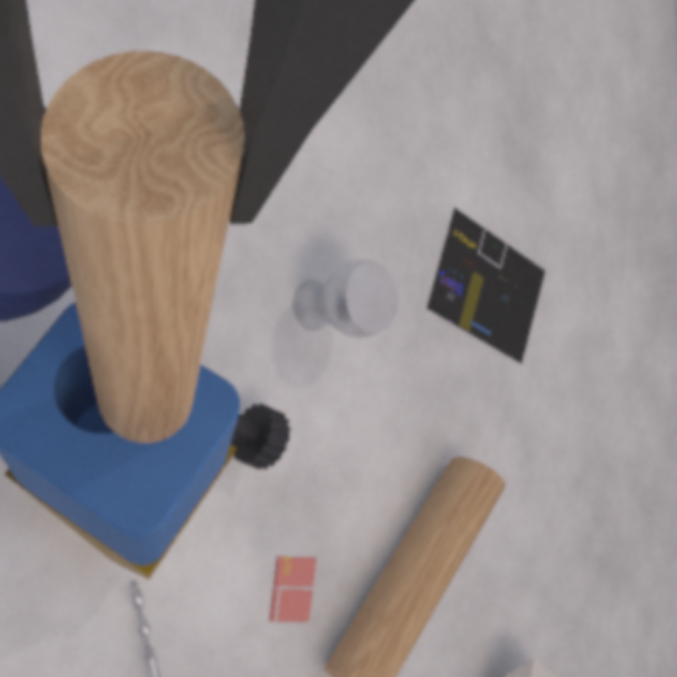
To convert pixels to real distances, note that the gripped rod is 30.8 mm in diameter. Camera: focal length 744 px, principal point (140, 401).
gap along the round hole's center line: 2.5 mm

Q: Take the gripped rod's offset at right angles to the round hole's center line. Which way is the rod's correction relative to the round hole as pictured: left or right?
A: Left

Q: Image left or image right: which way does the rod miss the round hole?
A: Image right
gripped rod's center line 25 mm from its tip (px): (145, 372)
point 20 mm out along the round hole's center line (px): (98, 362)

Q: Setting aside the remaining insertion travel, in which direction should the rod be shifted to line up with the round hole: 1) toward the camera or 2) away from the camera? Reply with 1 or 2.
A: 2

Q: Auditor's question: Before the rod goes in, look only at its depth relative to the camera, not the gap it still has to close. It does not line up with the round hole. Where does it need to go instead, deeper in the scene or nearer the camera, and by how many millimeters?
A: Deeper in the scene, 6.5 mm
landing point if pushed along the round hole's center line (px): (145, 399)
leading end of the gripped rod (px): (145, 397)
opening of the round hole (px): (103, 386)

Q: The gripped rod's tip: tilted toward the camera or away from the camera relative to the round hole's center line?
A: away

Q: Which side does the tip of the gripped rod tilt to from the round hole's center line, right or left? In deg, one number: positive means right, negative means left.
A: 0

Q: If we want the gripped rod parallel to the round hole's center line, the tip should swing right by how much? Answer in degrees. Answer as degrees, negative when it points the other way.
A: 0
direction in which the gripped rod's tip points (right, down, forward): [0.01, 0.29, 0.96]
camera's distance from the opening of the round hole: 24.7 cm
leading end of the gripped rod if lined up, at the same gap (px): (103, 383)
